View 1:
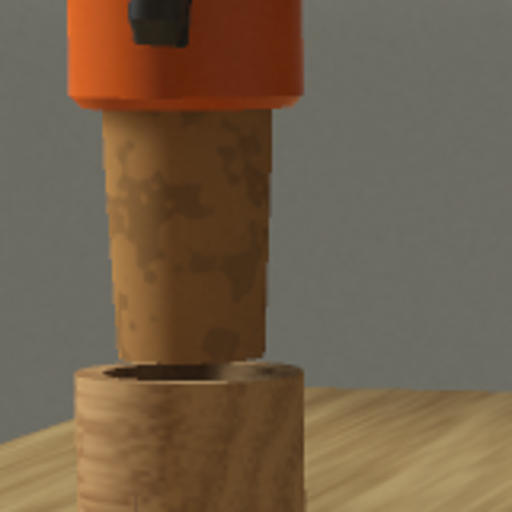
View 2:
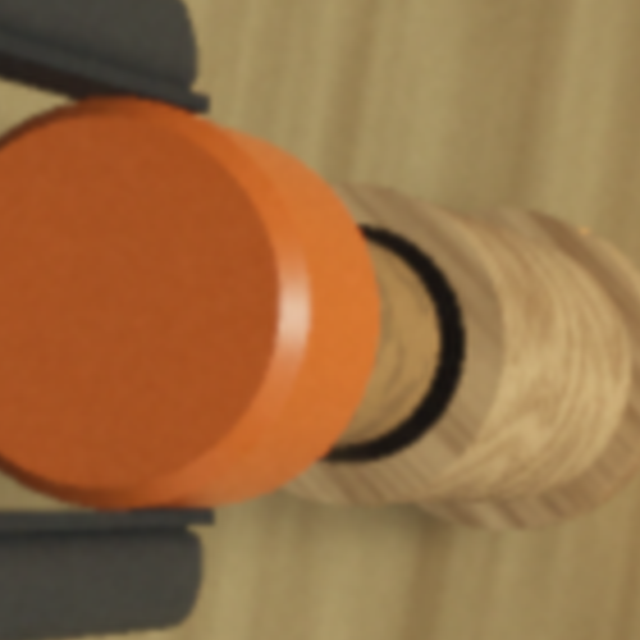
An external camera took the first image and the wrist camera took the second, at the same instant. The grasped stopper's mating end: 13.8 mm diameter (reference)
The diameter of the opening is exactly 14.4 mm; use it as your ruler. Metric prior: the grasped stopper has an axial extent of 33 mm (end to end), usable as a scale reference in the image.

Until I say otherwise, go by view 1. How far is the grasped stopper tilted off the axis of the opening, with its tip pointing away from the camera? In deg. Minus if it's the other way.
0

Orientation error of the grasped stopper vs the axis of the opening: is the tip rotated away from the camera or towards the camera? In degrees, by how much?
0 deg

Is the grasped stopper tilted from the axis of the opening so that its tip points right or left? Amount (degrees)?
0 deg

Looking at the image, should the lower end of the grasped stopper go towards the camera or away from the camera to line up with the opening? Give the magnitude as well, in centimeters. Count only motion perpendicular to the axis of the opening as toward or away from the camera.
0.0 cm

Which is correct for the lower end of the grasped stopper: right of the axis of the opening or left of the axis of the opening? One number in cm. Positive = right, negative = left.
0.0
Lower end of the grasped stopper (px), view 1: (191, 356)
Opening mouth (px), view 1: (188, 371)
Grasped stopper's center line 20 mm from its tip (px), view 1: (187, 115)
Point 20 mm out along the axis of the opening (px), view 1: (184, 131)
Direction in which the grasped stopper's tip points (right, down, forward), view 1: [0.01, 0.99, 0.15]
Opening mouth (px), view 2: (348, 343)
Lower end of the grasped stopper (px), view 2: (337, 341)
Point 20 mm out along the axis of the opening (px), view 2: (221, 322)
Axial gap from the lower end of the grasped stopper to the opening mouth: 0.1 cm
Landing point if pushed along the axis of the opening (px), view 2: (344, 342)
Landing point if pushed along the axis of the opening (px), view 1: (191, 371)
